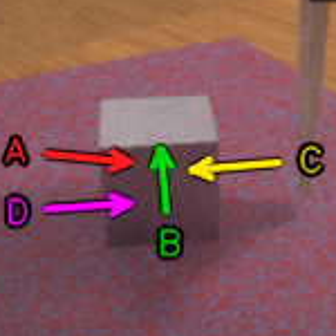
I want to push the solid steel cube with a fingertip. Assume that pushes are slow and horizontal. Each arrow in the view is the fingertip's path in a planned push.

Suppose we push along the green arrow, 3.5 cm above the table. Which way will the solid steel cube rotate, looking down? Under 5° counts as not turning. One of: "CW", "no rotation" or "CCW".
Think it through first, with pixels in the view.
The push goes from [166, 211] to [160, 148].
In the view, it goes mostly up.
The center of mass is at [159, 168]. Projected to the push's height, it's at [158, 141].
The push's line passes through the center of mass.
Pushing up, through the center of mass, slides it with almost no turn.
Answer: no rotation
